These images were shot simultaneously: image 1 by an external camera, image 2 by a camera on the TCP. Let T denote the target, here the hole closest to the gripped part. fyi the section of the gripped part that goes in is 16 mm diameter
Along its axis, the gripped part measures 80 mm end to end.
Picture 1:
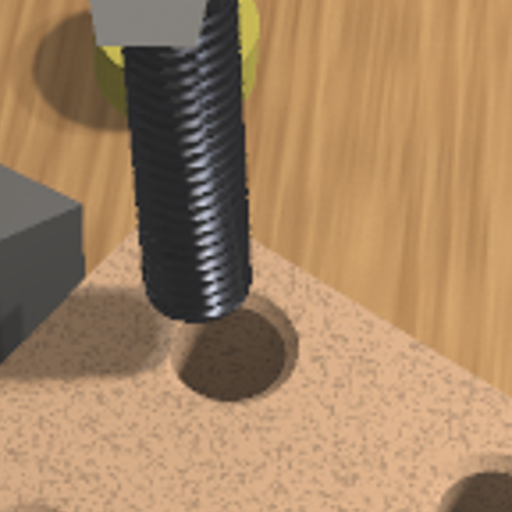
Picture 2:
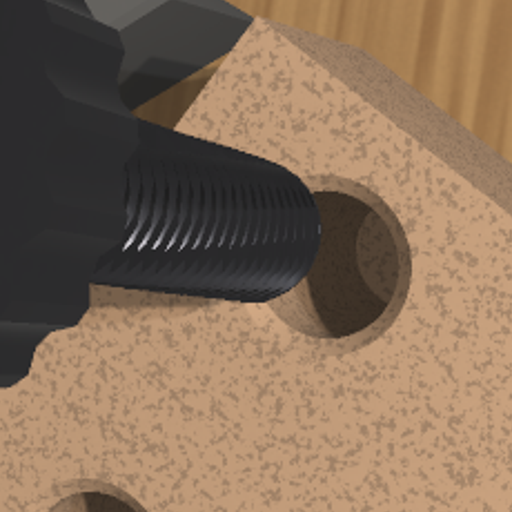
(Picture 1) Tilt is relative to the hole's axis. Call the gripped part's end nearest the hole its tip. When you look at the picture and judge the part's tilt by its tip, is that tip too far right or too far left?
The tip is too far right.

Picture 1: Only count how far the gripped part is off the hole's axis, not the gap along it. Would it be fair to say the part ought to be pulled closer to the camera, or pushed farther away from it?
pulled

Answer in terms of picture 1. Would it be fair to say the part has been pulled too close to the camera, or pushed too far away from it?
pushed

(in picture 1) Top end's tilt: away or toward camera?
away

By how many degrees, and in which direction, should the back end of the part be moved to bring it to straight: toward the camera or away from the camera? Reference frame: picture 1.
6°, toward the camera

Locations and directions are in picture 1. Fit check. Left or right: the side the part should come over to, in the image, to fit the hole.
Right
